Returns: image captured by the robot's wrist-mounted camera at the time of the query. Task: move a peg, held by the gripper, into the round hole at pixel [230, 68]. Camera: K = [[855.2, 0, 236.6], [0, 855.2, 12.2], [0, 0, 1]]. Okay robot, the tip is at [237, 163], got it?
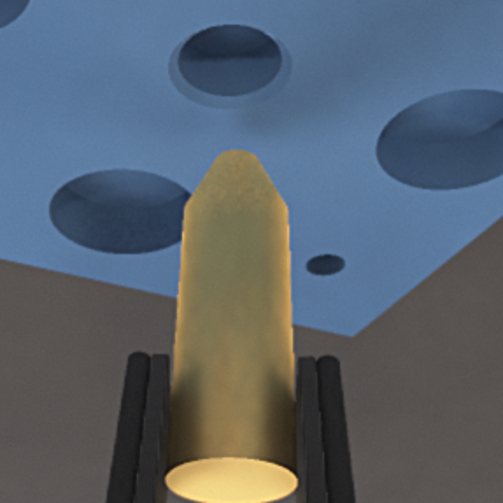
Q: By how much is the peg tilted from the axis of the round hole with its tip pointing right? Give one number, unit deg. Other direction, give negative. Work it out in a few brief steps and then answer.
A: Tip at [237, 163]
30 mm back along its center line: [233, 348]
If it were straight, that would be at [244, 348]
The difference has a component of 10.3 px left
At about 7.61 px/mm, that's 10.3 / 7.61 = 1.4 mm
Its rear end leans asin(1.4 / 30) = 3° that way, so its tip points right
Answer: +3
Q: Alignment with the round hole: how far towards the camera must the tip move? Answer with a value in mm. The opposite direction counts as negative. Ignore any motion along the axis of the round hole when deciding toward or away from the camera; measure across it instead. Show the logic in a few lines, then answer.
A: Tip at [237, 163], round hole at [230, 68]
Gap along the axis ≈ 6.2 mm
Pushed straight in, it lands at [235, 132]
Its miss has a component of 63.6 px away from the camera
Scale that way ≈ 4.21 px/mm
Offset = 63.6 / 4.21 = 15.1 mm
Answer: +15.1
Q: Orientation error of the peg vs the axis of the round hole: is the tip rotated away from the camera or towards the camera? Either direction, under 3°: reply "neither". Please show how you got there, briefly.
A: Tip at [237, 163]
30 mm back along its center line: [233, 348]
If it were straight, that would be at [244, 348]
The difference has a component of 0.1 px towards the camera
At about 3.51 px/mm, that's 0.1 / 3.51 = 0.0 mm
Its rear end leans asin(0.0 / 30) = 0° that way
Answer: neither
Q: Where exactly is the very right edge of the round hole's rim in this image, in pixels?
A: [282, 66]
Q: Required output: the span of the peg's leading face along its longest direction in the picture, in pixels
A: 44 px
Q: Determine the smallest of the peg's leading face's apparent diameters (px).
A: 27 px
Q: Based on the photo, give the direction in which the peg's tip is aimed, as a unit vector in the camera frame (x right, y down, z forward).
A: [0.01, -0.68, 0.73]
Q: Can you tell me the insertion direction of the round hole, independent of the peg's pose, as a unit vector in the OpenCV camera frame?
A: [-0.03, -0.68, 0.73]
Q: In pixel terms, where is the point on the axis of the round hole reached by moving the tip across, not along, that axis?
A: [231, 100]
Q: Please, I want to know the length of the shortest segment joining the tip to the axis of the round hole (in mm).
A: 15.1 mm
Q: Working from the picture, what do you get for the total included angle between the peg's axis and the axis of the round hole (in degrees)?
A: 3°
